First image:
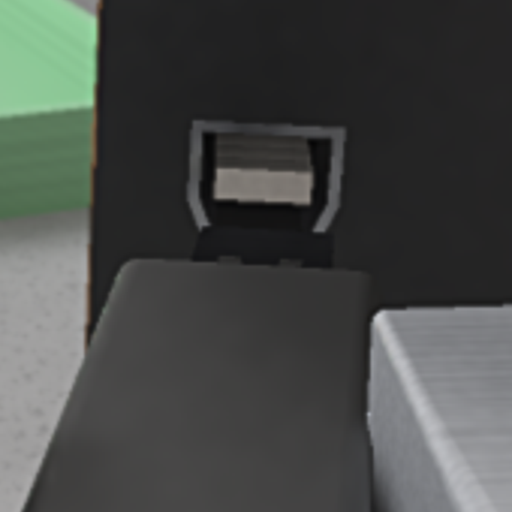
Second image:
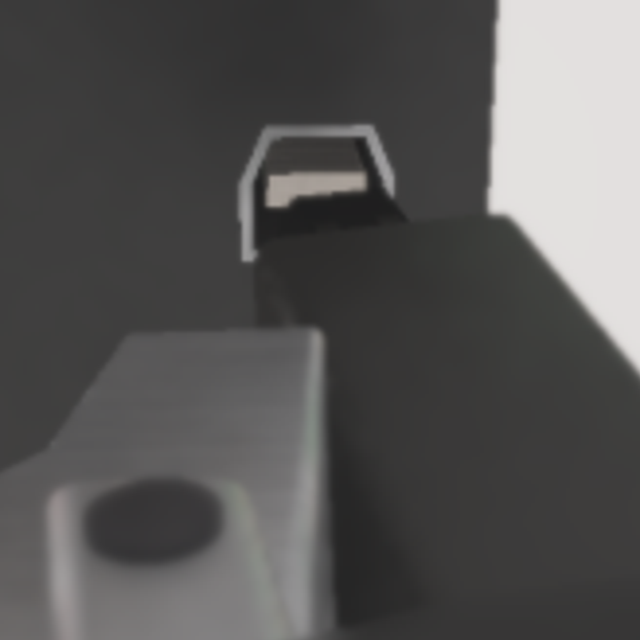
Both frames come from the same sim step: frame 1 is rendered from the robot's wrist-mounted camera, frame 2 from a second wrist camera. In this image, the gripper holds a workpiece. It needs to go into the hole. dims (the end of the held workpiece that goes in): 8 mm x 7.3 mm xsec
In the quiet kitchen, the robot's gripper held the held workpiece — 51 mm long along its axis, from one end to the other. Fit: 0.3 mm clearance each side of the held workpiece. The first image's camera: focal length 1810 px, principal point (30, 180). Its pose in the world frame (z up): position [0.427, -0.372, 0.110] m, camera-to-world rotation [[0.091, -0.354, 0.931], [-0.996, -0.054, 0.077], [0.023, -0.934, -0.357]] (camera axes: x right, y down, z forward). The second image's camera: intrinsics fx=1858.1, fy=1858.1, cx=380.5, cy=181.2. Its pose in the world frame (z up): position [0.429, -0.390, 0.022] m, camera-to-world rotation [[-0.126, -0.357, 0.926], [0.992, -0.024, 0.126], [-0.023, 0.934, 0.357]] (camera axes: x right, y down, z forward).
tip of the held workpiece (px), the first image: (266, 283)
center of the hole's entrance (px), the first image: (263, 190)
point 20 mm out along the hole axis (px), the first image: (273, 315)
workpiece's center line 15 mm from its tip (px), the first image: (242, 393)
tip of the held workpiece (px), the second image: (339, 247)
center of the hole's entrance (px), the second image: (317, 193)
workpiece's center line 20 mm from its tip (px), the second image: (428, 402)
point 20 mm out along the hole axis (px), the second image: (352, 324)
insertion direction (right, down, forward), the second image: [-0.13, -0.36, 0.93]
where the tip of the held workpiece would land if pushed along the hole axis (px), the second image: (319, 173)
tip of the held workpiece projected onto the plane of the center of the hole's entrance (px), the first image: (261, 209)
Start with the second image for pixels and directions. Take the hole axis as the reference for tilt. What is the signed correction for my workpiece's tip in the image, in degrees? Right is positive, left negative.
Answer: 6°
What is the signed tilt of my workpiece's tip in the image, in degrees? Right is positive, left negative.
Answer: -6°
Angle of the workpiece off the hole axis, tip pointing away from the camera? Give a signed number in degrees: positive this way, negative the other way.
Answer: -2
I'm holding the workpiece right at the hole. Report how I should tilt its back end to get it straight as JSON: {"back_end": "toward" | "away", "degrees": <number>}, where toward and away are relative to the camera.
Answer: {"back_end": "toward", "degrees": 2}
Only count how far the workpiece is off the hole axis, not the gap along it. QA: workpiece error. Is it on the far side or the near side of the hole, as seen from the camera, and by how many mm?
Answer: Near side, 1.3 mm
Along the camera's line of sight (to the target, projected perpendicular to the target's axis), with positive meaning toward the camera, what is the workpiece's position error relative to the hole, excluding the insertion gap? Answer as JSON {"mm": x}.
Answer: {"mm": 1.3}
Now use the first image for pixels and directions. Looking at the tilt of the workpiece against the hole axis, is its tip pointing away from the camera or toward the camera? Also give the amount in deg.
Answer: 1 deg away
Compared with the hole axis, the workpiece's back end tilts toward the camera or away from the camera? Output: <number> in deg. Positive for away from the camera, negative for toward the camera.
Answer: -1
